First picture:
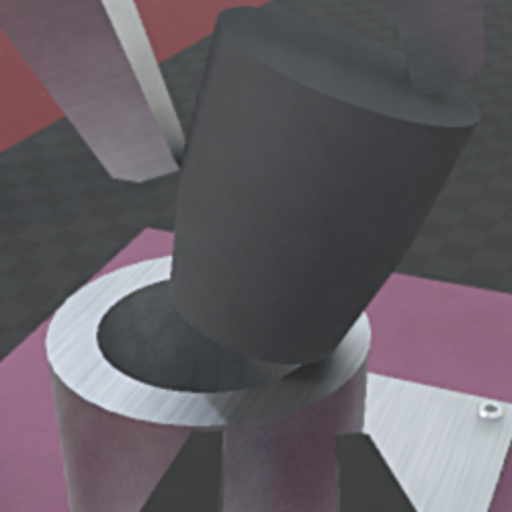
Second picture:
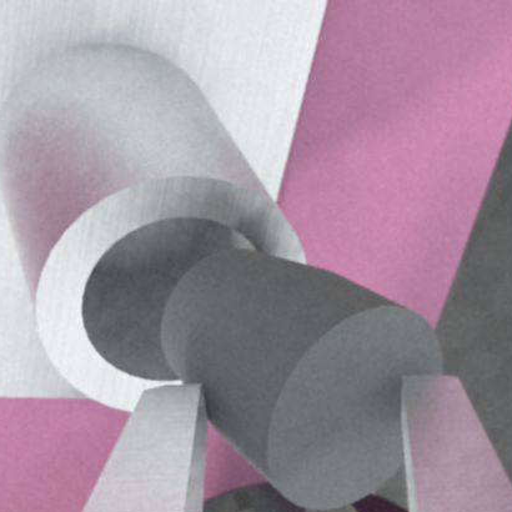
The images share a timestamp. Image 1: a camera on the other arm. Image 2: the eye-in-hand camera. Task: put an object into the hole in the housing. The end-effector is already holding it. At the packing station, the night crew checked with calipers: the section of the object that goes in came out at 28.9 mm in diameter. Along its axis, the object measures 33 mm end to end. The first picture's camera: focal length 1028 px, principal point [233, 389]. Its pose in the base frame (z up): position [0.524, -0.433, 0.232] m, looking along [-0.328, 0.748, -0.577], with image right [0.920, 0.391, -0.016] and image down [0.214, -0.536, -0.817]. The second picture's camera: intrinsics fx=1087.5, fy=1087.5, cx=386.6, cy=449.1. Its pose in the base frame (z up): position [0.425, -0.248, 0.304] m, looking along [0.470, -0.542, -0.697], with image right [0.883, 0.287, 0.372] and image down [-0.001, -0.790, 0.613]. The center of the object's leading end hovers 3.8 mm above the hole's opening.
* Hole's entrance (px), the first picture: [208, 328]
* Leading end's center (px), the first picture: [254, 311]
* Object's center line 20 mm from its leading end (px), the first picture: [309, 168]
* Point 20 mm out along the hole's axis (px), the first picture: [203, 185]
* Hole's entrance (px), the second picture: [178, 303]
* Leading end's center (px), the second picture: [224, 317]
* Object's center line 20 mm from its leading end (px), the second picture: [303, 372]
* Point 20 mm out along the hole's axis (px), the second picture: [212, 377]
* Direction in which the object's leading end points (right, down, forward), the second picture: [-0.65, -0.46, 0.60]
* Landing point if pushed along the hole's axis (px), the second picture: [218, 304]
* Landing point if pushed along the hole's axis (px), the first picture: [254, 337]

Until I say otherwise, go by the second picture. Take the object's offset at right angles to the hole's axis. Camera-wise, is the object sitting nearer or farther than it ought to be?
farther

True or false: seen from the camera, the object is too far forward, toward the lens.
False

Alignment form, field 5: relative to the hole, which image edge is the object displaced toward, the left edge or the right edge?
Right edge

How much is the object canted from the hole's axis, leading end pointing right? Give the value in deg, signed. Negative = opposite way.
-19

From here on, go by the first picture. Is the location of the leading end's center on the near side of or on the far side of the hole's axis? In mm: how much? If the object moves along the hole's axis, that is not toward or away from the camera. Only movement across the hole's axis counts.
2.4 mm to the near side

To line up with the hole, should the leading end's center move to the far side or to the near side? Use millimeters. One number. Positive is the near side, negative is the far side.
-2.4

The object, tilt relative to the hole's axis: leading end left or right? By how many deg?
19° left

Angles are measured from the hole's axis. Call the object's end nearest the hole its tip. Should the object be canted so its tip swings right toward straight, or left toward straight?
Right
